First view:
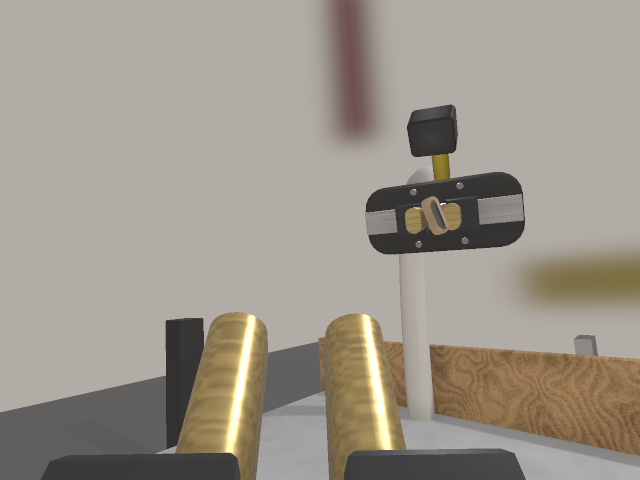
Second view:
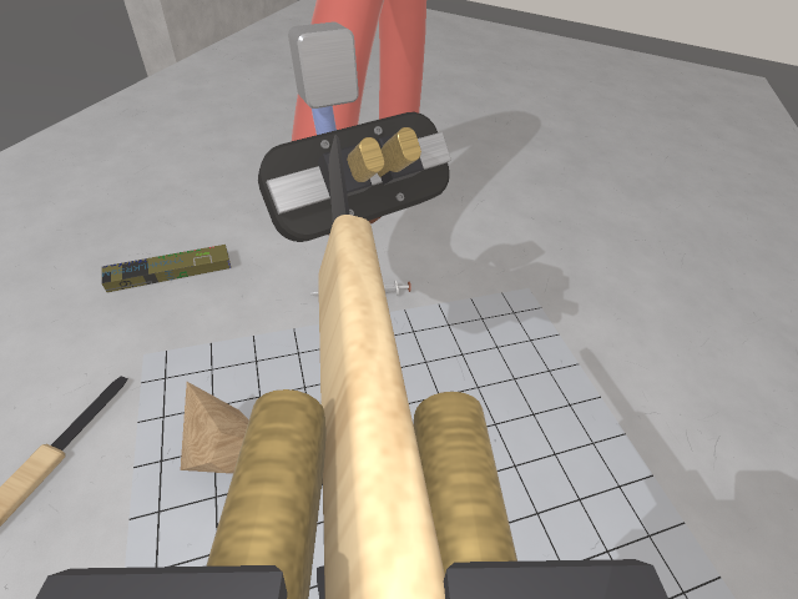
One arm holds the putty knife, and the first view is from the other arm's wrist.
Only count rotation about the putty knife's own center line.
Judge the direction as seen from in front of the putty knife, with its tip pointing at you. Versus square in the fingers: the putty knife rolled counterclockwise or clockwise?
counterclockwise
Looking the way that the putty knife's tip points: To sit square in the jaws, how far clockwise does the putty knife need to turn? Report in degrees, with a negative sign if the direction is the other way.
-16
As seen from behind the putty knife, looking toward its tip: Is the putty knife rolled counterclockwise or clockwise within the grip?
clockwise
